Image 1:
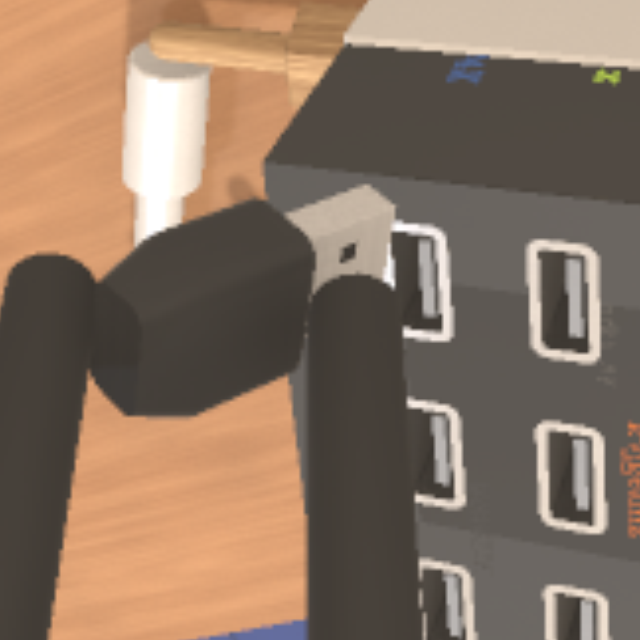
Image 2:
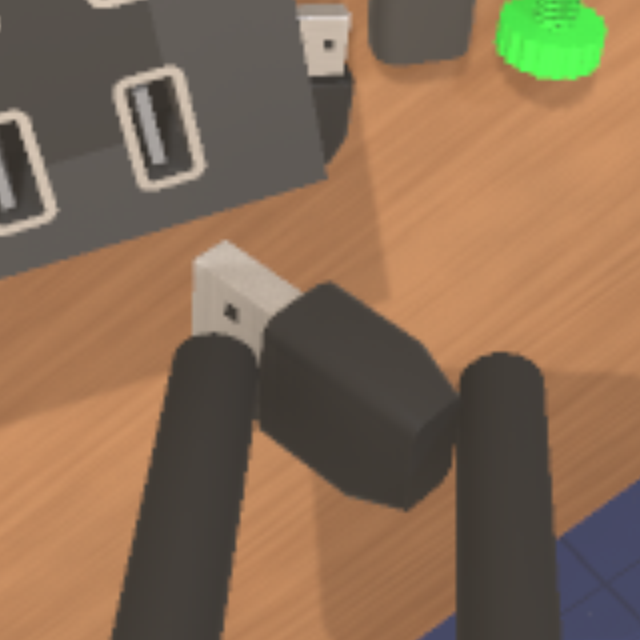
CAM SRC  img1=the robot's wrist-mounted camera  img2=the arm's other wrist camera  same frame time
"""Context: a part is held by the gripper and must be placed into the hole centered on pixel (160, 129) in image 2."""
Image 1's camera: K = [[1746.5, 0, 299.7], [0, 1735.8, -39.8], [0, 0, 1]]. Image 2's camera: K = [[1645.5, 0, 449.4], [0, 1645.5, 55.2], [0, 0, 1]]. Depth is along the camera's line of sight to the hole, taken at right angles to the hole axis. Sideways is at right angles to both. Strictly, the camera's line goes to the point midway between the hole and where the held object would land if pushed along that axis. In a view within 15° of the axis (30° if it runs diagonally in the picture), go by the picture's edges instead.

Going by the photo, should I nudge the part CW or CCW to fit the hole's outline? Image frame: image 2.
Nudge it 11.4° CCW.

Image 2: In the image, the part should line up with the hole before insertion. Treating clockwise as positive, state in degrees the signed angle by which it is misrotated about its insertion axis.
+11.4°

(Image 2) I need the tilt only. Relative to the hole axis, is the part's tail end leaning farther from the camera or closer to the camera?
Farther

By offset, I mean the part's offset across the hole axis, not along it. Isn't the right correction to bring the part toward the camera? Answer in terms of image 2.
Yes

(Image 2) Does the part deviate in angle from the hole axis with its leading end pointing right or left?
Left

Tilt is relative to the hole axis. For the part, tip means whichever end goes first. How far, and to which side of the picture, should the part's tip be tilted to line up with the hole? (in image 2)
28.8° to the right
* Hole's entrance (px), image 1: (416, 282)
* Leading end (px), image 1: (374, 245)
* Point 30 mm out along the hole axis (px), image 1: (321, 471)
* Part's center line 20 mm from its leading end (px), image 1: (208, 311)
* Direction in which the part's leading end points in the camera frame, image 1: [0.77, -0.20, 0.61]
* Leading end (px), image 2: (207, 292)
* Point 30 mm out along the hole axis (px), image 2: (228, 320)
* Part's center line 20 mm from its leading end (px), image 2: (352, 397)
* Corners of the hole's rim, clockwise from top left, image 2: (123, 88), (172, 74), (195, 169), (148, 183)
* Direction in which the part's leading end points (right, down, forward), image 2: [-0.77, -0.43, 0.47]
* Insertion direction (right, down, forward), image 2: [-0.34, -0.53, 0.78]
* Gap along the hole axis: 12 mm
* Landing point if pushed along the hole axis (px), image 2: (182, 222)
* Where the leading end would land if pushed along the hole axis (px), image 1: (409, 180)
